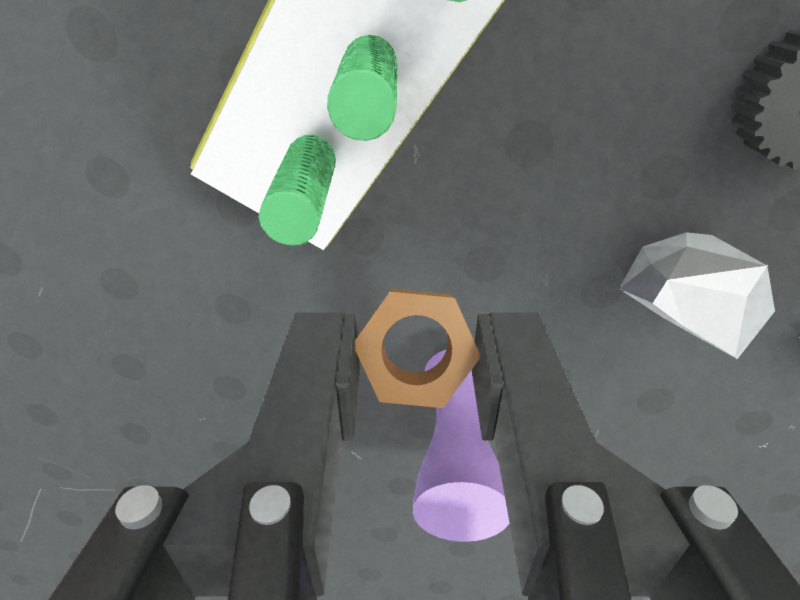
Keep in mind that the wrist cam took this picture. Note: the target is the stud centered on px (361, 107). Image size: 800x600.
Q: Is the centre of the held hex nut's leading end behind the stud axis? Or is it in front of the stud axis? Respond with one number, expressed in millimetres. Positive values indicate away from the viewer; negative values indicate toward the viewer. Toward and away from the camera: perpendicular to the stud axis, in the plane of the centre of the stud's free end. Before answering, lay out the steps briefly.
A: Leading end at (415, 341), stud at (361, 107)
Gap along the axis ≈ 13.6 mm
Pushed straight on, it lands at (414, 298)
Its miss has a component of 187.0 px away from the viewer
Scale that way ≈ 4.75 px/mm
Offset = 187.0 / 4.75 = 39.4 mm
=> 39.4

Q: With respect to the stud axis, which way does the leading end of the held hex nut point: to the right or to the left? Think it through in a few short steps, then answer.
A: Leading end at (415, 341)
10 mm back along its center line: (416, 350)
If it were straight, that would be at (417, 378)
The difference has a component of 1.8 px to the left
At about 5.73 px/mm, that's 1.8 / 5.73 = 0.3 mm
Its rear end leans asin(0.3 / 10) = 2° that way, so its leading end points to the right
=> Right

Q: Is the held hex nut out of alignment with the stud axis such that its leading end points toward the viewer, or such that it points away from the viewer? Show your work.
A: If it were straight, the held hex nut would be seen about 41° from end-on
It's seen about 9° from end-on
Its rear end leans 41 - 9 = 32° toward the viewer, so its leading end points away from the viewer
=> Away

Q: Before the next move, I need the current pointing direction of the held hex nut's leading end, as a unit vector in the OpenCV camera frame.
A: [0.01, -0.07, 1.00]
